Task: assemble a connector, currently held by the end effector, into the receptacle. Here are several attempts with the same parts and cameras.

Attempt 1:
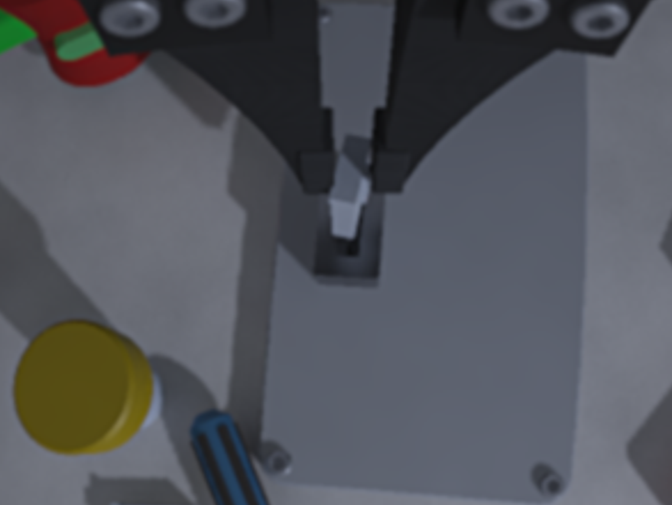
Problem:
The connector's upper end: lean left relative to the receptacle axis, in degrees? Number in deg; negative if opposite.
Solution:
-3
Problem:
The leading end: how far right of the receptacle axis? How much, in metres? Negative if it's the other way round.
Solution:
0.000
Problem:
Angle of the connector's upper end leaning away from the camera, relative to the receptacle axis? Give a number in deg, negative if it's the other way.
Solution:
3
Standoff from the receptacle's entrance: 0.007 m

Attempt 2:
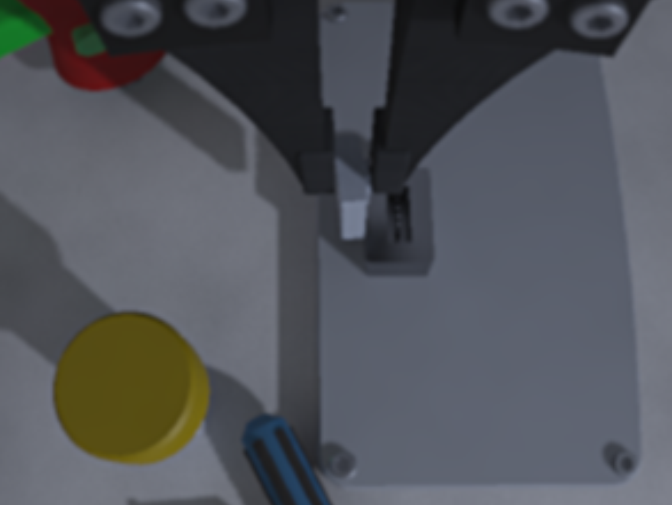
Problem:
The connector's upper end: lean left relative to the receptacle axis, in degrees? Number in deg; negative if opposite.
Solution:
0
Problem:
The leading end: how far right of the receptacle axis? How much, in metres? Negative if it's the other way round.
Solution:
-0.011
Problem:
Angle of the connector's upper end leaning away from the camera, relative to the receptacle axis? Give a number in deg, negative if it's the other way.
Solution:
0
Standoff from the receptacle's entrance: 0.001 m

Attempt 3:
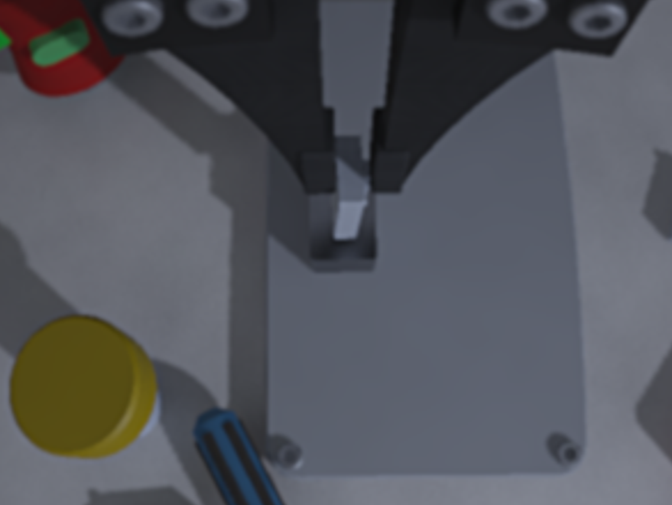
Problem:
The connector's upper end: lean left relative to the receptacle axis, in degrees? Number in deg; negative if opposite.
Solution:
-4
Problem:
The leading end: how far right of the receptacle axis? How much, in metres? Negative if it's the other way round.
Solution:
0.000
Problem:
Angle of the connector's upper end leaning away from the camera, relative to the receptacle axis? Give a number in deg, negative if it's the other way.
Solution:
1
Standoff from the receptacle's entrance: 0.005 m

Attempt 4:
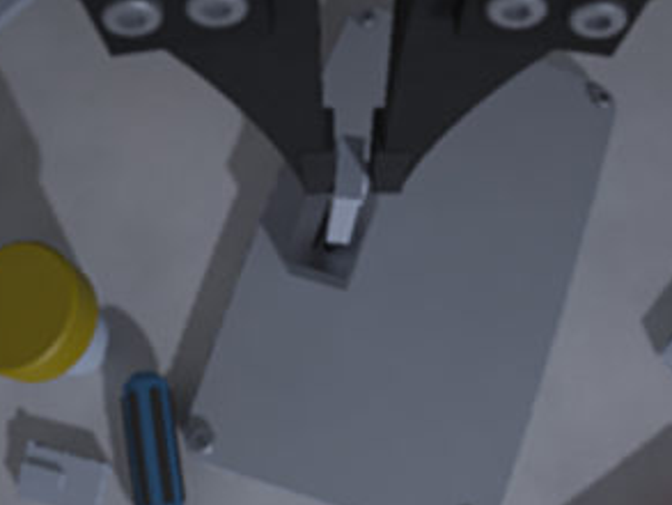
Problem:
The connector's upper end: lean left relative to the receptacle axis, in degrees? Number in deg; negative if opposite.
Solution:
-6
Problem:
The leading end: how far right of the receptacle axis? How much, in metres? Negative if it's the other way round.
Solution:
0.002
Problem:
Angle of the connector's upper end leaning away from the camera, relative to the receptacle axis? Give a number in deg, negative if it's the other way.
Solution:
5
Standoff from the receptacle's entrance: 0.004 m

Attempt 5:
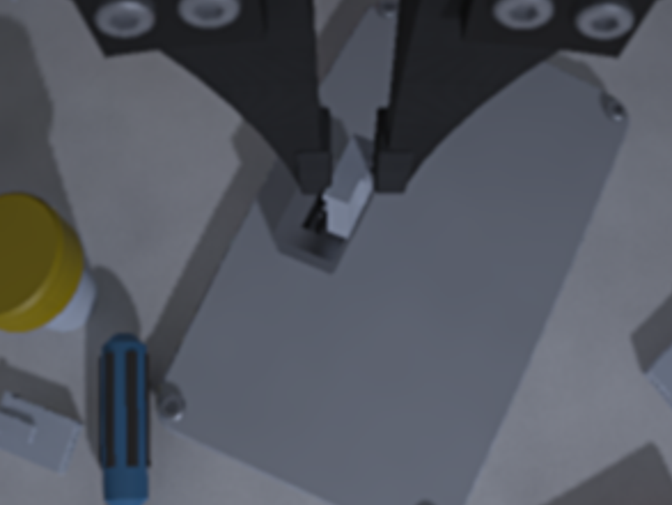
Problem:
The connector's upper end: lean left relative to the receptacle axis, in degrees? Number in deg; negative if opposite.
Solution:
0
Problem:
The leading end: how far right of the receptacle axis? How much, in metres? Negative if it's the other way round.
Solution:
0.005
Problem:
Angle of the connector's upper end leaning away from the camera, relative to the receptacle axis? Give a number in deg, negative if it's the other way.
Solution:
0
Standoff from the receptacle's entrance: 0.003 m

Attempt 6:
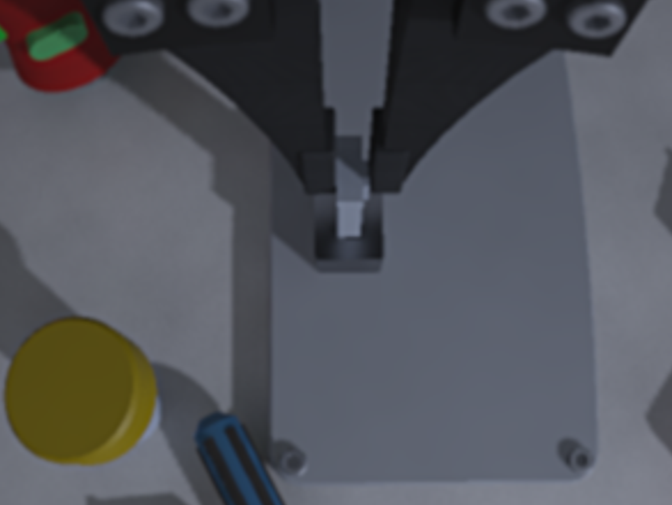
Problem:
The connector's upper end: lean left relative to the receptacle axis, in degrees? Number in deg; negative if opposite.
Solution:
0
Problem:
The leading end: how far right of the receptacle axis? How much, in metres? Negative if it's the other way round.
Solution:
0.000
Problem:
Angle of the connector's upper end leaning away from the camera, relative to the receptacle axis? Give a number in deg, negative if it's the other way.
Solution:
0
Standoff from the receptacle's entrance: 0.000 m

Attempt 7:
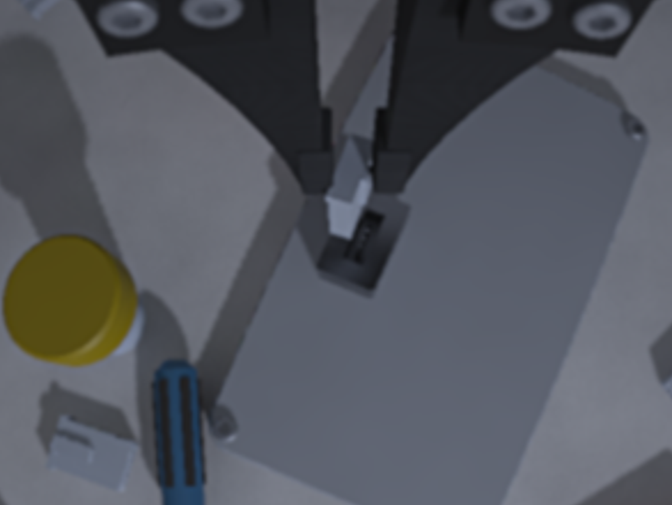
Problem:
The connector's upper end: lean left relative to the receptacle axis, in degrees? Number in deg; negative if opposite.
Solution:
-1
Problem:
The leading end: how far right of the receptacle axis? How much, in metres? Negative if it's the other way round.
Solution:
-0.003
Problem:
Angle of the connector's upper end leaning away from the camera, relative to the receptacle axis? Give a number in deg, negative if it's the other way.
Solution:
4
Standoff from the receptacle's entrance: 0.012 m
